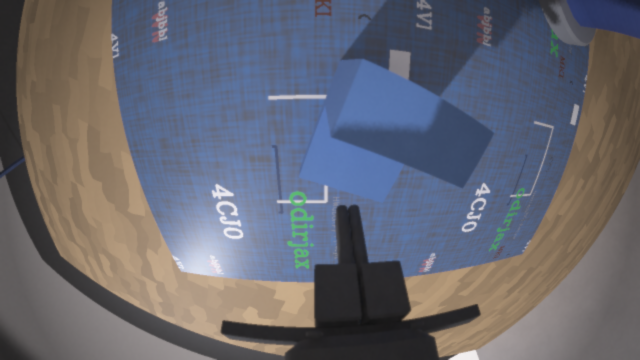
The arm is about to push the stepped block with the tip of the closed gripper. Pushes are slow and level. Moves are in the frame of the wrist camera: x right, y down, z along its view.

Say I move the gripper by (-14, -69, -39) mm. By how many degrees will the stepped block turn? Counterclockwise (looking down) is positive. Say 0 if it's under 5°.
-35

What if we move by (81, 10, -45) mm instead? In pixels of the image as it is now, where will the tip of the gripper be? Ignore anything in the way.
(522, 242)
